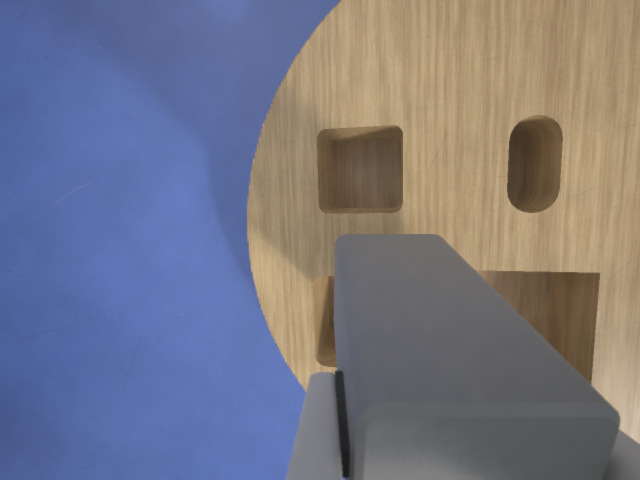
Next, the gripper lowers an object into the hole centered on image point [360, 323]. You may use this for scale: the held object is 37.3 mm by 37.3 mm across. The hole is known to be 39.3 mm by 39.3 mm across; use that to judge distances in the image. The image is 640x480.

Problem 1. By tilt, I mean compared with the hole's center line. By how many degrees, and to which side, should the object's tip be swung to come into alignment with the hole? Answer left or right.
12.5 degrees, right
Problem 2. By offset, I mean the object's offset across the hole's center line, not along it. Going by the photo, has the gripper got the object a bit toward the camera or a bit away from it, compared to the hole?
A bit toward the camera, 22.8 mm.
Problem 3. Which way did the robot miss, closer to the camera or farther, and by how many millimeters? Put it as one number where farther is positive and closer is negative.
-22.8 mm
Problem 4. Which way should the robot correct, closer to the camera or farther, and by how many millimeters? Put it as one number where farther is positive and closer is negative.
+22.8 mm
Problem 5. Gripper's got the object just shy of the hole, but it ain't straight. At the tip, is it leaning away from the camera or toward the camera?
Toward
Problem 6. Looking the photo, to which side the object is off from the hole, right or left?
Right
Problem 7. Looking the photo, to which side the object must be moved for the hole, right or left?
Left
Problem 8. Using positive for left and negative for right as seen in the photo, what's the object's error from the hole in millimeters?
-7.0 mm
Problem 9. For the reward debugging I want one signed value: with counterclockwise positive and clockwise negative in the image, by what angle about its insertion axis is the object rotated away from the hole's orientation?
-2.5°
